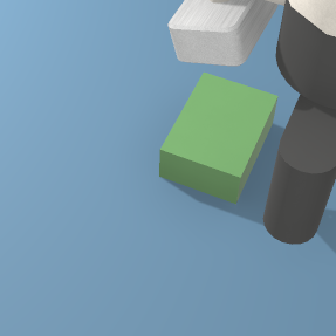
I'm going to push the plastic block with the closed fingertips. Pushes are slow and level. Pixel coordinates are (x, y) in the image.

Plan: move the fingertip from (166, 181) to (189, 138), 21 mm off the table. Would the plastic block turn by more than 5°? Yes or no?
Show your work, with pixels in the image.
In the image, it goes mostly up.
The center of mass is at (219, 135). Projected to the push's height, it's at (220, 127).
The push's line passes left of the center of mass.
Pushing up, left of the center of mass, turns it clockwise.
Answer: Yes
